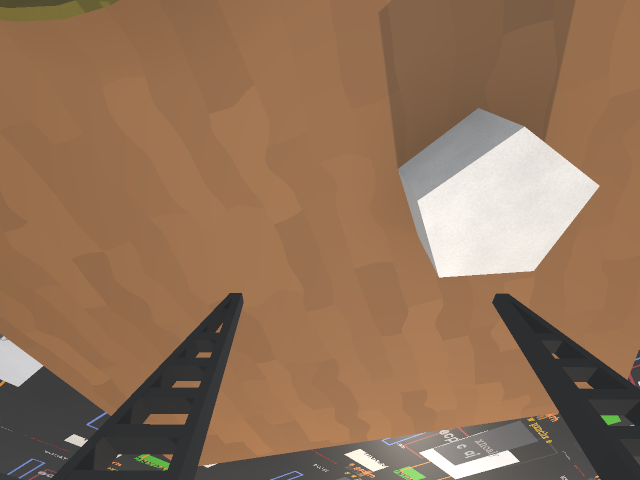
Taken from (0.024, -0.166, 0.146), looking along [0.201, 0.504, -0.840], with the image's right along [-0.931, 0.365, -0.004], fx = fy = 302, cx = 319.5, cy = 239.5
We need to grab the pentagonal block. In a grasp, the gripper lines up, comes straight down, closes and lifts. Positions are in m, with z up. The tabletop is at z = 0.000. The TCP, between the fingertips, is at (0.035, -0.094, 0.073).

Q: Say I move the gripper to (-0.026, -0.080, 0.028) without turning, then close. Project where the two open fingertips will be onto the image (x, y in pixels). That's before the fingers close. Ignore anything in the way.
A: (402, 210) and (592, 210)

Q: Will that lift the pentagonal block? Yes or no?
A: Yes
